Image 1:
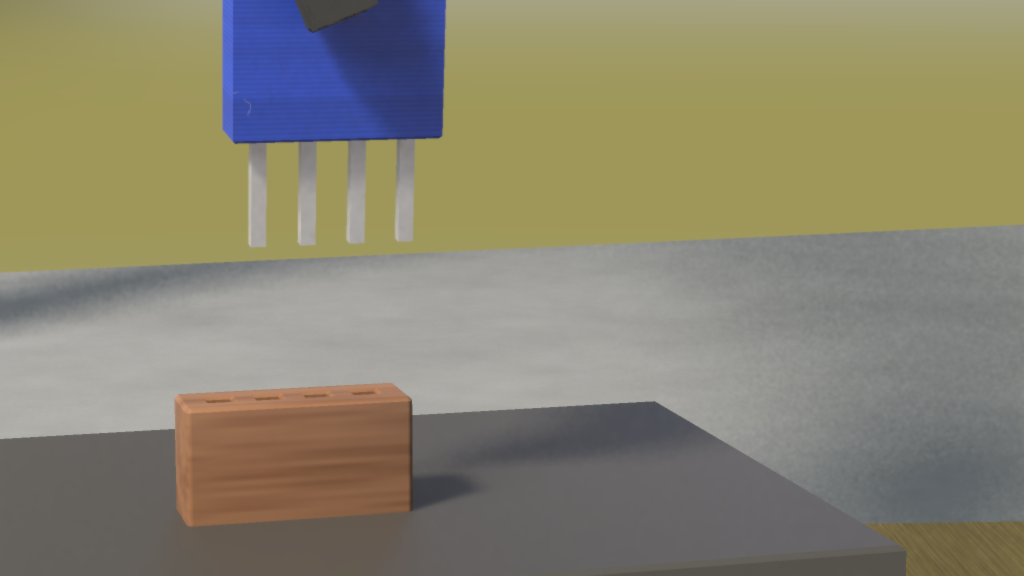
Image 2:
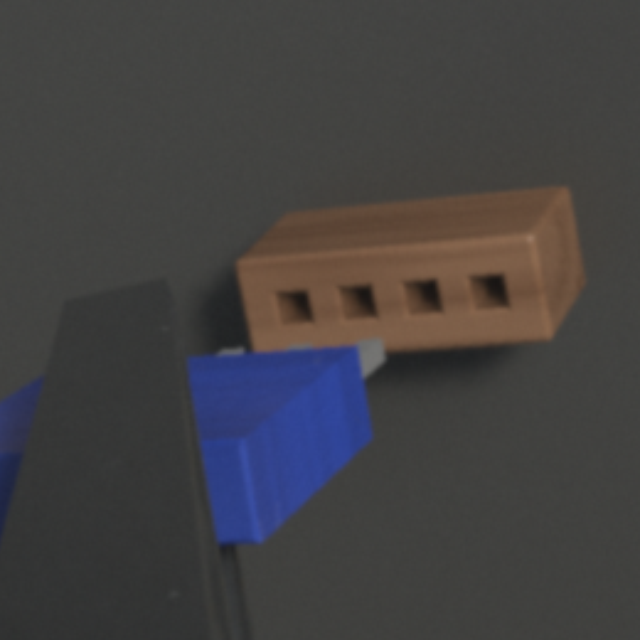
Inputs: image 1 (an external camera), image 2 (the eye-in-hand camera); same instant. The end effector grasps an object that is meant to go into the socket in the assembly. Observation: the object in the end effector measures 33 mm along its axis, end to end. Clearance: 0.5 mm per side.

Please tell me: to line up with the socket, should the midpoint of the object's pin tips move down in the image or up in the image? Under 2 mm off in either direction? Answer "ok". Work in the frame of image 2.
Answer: ok
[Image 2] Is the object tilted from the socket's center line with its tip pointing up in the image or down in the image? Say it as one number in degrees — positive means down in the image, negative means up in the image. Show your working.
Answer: Tip at (268, 357)
10 mm back along its center line: (217, 395)
If it were straight, that would be at (220, 411)
The difference has a component of 14.8 px up in the image
At about 14.05 px/mm, that's 14.8 / 14.05 = 1.1 mm
Its back end leans asin(1.1 / 10) = 6° that way, so its tip points down in the image
=> 6
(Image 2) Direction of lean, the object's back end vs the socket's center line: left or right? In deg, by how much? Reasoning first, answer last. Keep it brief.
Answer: Tip at (268, 357)
10 mm back along its center line: (217, 395)
If it were straight, that would be at (220, 411)
The difference has a component of 3.3 px left
At about 14.54 px/mm, that's 3.3 / 14.54 = 0.2 mm
Its back end leans asin(0.2 / 10) = 1° that way, so its tip points right
=> left, 1°
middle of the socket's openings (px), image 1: (293, 395)
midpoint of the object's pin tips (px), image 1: (331, 242)
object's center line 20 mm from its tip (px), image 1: (333, 48)
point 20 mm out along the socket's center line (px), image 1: (291, 203)
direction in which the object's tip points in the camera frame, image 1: [-0.03, 0.97, 0.26]
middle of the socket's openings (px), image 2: (388, 301)
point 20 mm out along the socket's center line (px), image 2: (307, 401)
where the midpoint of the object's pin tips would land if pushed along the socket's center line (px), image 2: (336, 280)
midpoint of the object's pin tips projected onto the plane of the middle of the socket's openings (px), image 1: (332, 397)
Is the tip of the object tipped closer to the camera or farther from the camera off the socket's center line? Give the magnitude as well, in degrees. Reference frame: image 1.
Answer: farther, 6°
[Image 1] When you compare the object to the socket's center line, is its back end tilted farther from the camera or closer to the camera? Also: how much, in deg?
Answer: closer, 6°
